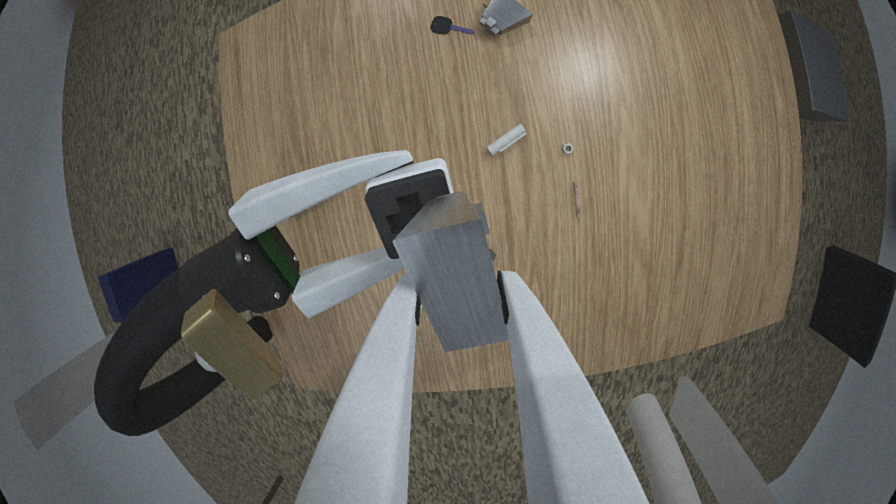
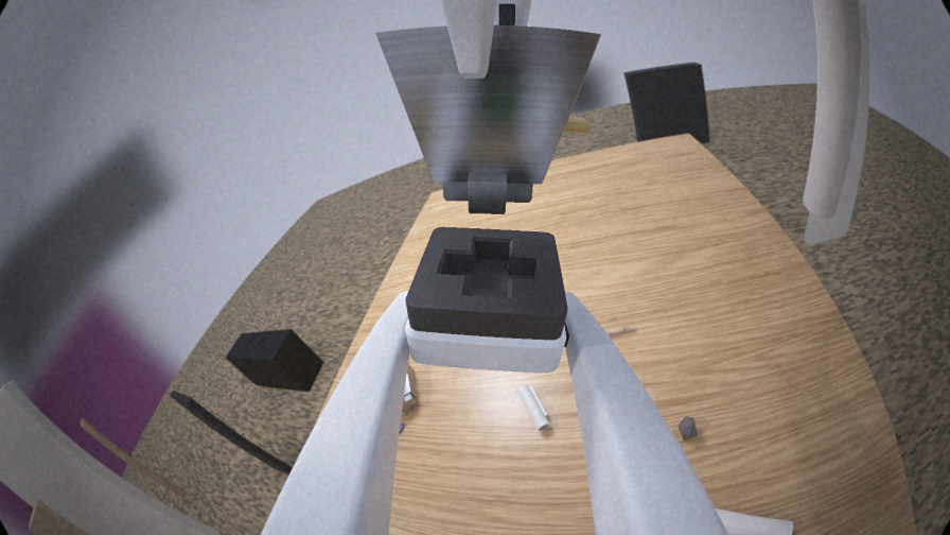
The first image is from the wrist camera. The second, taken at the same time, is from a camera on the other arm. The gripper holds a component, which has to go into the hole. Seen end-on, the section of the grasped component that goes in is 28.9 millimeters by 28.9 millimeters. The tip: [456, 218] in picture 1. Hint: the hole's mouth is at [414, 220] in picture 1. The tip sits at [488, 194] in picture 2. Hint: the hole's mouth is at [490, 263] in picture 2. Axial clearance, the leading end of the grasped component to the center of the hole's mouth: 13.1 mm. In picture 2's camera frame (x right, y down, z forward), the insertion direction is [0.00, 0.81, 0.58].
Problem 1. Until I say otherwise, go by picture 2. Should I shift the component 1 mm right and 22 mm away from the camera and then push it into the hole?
Not yet. That move goes the wrong way. Swing the component's back end 2.9 deg away from the camera, pivoting on its tip. Roll it 2.3 deg clockwise, as seen from its back end. Move the component 1 mm right and 22 mm towards the camera. Then slide it straight in.
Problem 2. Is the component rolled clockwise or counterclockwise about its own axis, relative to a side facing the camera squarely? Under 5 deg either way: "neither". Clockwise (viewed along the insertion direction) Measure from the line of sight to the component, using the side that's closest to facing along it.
neither
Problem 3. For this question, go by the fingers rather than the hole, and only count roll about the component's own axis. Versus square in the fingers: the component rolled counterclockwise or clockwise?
counterclockwise
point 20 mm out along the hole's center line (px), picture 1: [413, 240]
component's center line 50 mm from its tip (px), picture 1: [459, 288]
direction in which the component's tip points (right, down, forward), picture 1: [-0.01, -0.58, 0.81]
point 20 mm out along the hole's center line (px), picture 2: [491, 203]
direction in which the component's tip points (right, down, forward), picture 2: [0.01, 0.78, 0.62]
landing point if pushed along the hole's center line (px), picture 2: [487, 228]
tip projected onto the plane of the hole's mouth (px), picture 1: [454, 206]
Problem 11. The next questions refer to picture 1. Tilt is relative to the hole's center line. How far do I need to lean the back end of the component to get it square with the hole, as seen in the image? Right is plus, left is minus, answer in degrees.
2.9°
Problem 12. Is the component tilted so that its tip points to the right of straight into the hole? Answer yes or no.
yes
